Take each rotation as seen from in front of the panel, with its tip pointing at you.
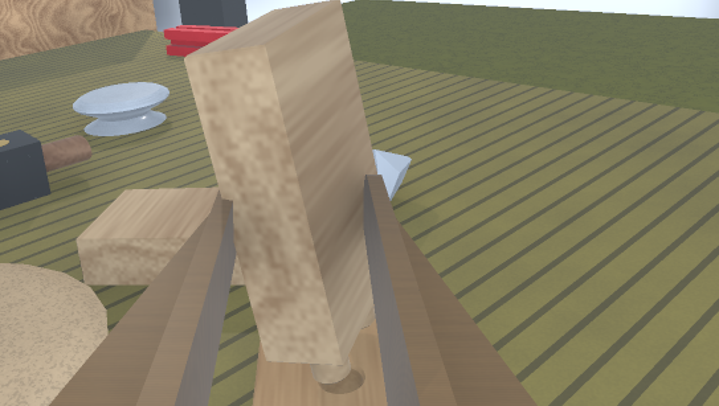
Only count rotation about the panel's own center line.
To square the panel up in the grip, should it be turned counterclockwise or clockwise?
Clockwise
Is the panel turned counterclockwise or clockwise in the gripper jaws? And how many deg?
Counterclockwise, 21°
